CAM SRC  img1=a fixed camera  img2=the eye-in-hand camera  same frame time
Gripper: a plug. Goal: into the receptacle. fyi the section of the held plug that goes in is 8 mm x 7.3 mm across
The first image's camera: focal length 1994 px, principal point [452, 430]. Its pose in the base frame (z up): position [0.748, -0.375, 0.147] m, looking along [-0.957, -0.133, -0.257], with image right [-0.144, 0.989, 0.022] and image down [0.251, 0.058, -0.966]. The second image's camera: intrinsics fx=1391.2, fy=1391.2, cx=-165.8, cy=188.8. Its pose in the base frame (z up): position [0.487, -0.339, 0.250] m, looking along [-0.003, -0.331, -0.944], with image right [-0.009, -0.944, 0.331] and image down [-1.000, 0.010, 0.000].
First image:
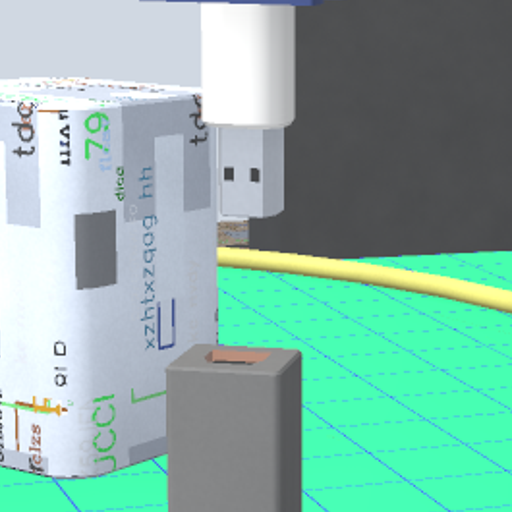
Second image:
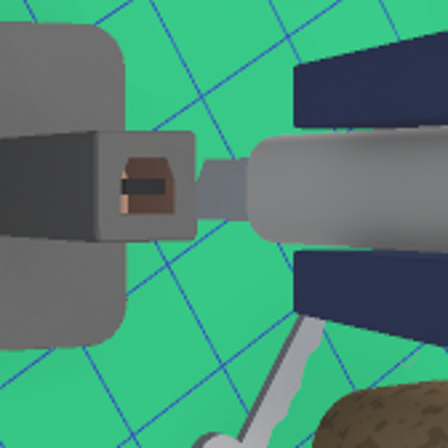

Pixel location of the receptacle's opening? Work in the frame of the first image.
[235, 357]

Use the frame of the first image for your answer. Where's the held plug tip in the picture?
[249, 213]

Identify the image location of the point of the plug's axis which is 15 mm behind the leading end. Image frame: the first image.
[248, 101]

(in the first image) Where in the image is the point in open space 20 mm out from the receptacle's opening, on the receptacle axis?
[234, 212]

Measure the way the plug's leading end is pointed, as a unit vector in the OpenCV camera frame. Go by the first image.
[-0.02, 0.97, 0.26]

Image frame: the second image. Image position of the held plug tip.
[222, 189]

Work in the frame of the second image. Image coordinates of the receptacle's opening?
[147, 186]

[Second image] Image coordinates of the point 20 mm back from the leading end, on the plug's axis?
[332, 189]

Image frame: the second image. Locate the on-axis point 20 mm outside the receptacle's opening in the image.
[236, 185]

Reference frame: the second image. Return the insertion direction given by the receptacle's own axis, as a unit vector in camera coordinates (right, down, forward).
[-0.33, 0.00, 0.94]

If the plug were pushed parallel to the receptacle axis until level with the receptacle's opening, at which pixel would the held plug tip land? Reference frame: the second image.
[135, 189]

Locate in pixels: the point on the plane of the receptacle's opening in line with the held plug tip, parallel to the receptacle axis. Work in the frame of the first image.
[249, 357]

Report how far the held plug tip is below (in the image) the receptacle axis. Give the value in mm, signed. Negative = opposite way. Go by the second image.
0.4

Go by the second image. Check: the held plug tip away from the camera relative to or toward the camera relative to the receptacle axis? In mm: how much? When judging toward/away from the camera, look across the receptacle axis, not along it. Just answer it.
Toward, 1.9 mm

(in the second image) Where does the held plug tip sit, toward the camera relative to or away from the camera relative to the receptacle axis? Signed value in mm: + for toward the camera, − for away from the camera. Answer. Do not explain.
1.9

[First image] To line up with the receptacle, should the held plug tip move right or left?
Left
